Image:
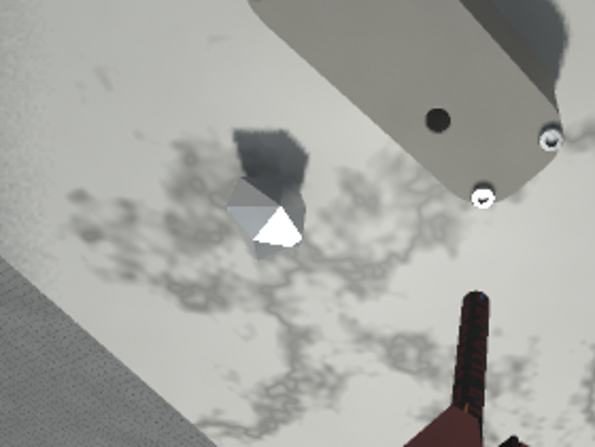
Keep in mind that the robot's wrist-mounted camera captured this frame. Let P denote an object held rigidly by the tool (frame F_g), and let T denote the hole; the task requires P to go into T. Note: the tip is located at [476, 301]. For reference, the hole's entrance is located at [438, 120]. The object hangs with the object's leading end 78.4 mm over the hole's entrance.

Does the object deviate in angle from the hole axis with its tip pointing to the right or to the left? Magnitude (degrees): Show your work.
Tip at [476, 301]
20 mm back along its center line: [469, 382]
If it were straight, that would be at [479, 391]
The difference has a component of 10.5 px to the left
At about 7.04 px/mm, that's 10.5 / 7.04 = 1.5 mm
Its tail end leans asin(1.5 / 20) = 4° that way, so its tip points to the right
Final answer: 4° right
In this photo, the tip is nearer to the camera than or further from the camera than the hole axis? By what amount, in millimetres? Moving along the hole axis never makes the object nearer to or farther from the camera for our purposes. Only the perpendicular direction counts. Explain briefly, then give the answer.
Tip at [476, 301], hole at [438, 120]
Gap along the axis ≈ 78.4 mm
Pushed straight in, it lands at [468, 84]
Its miss has a component of 36.7 px nearer to the camera
Scale that way ≈ 4.1 px/mm
Offset = 36.7 / 4.1 = 9.0 mm
Final answer: 9.0 mm nearer
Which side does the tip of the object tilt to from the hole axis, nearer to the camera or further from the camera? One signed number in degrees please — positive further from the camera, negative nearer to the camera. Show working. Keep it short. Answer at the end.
If it were straight, the object would be seen about 40° from end-on
It's seen about 35° from end-on
Its tail end leans 40 - 35 = 5° nearer to the camera, so its tip points further from the camera
Final answer: +5
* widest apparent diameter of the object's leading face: 28 px
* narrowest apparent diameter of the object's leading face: 23 px
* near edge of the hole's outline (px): [437, 108]
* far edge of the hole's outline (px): [438, 132]
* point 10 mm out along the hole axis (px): [437, 141]
